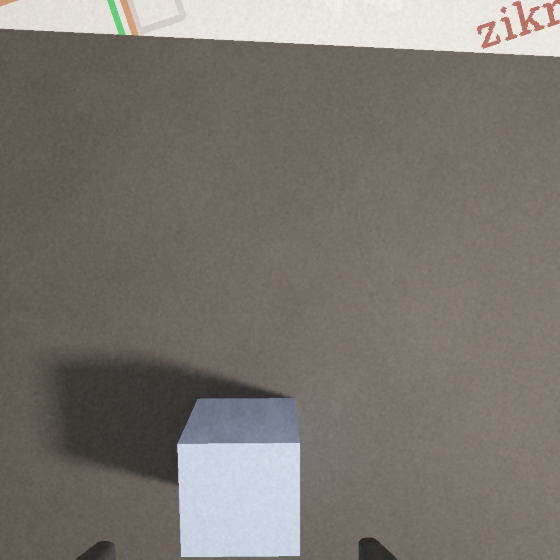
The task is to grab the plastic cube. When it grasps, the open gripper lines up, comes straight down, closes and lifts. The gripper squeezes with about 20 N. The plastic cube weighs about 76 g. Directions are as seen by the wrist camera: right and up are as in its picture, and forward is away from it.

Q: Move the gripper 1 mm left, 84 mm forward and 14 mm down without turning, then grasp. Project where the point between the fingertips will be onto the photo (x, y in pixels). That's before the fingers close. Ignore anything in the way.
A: [252, 472]

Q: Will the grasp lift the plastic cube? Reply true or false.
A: true
